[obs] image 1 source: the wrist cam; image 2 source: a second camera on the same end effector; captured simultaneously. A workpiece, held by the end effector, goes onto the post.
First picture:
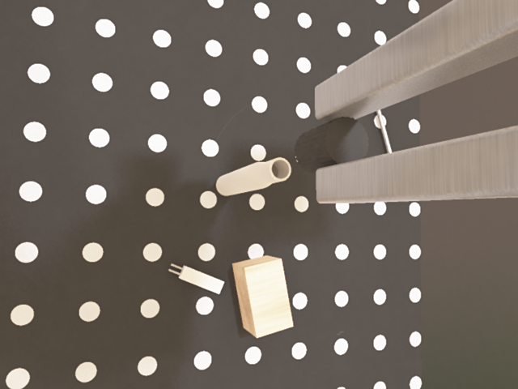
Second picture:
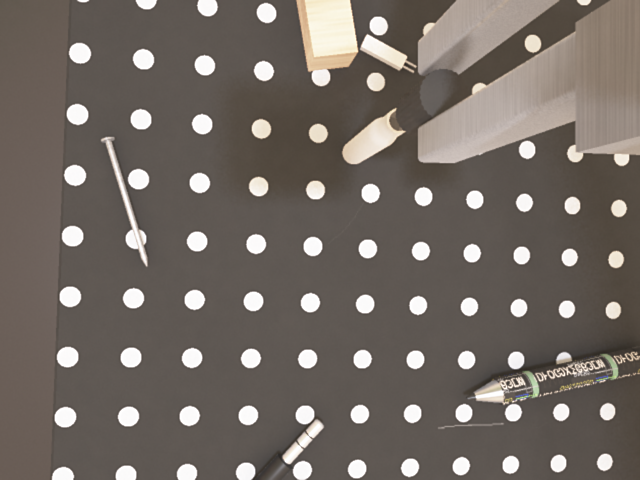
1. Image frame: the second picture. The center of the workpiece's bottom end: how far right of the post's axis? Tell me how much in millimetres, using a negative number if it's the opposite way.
-2
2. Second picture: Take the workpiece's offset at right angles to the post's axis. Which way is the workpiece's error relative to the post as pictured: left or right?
Left
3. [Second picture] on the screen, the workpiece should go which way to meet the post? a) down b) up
b
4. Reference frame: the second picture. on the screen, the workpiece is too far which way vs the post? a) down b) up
a
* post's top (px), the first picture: [280, 169]
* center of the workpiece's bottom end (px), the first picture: [314, 151]
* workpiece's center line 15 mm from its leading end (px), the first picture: [333, 145]
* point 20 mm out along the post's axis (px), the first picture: [300, 163]
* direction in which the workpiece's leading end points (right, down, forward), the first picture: [-0.34, 0.04, 0.94]
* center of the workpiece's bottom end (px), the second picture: [417, 113]
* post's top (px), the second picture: [399, 120]
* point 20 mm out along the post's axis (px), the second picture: [415, 109]
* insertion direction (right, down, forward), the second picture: [-0.15, -0.02, 0.99]
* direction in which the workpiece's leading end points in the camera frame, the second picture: [-0.17, 0.00, 0.98]
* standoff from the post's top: 28 mm
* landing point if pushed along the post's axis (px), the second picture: [394, 129]
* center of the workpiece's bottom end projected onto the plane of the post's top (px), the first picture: [284, 161]
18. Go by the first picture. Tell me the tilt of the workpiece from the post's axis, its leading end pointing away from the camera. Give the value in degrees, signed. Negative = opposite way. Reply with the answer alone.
+2
